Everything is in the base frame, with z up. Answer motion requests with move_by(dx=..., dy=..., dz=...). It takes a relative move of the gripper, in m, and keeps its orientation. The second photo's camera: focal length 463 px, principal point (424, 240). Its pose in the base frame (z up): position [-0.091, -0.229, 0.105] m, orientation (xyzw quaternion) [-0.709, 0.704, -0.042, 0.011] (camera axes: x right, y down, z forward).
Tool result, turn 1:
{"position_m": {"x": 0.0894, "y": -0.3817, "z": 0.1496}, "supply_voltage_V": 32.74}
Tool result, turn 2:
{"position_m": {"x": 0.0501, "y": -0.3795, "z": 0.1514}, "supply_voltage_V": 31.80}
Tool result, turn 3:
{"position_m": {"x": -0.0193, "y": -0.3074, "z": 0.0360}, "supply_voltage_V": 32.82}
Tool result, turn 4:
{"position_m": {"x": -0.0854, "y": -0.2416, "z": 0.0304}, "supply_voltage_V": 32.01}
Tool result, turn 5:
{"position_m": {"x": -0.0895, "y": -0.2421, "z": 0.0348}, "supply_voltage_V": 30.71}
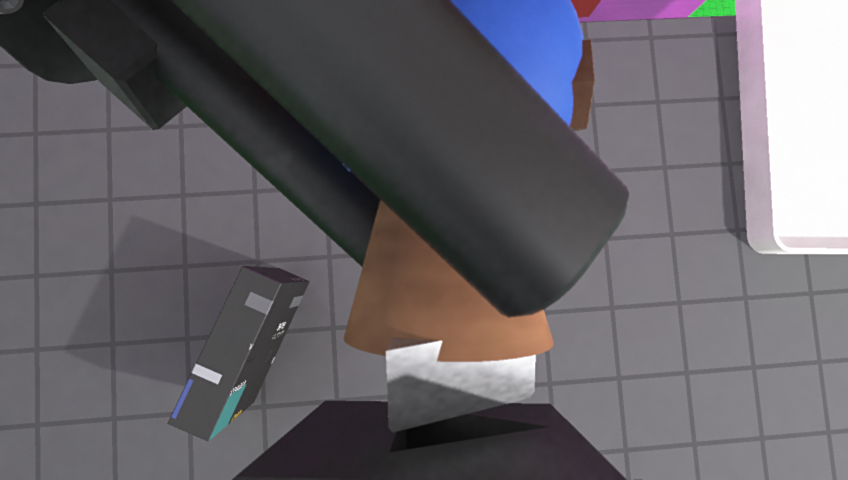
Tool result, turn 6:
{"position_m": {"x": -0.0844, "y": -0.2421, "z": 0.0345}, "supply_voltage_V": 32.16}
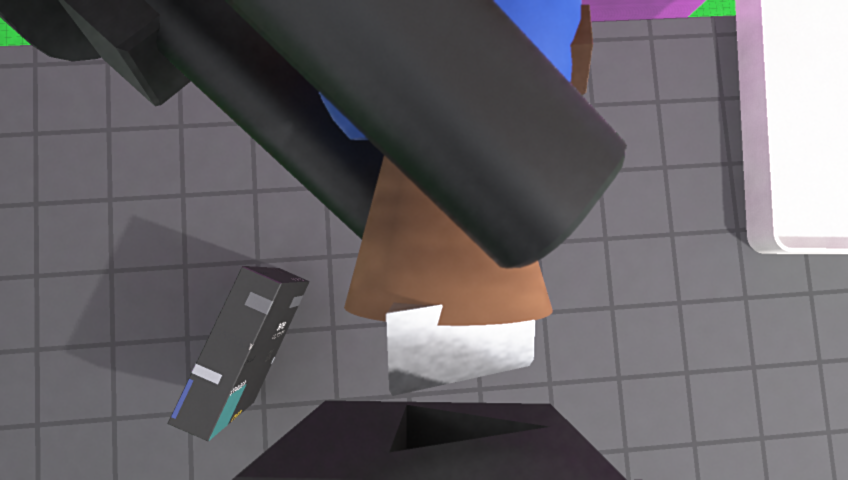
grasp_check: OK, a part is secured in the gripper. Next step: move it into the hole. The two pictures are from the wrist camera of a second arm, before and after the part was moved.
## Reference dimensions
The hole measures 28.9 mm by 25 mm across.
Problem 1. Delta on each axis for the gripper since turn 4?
{"x": 0.0010, "y": -0.0005, "z": 0.0041}
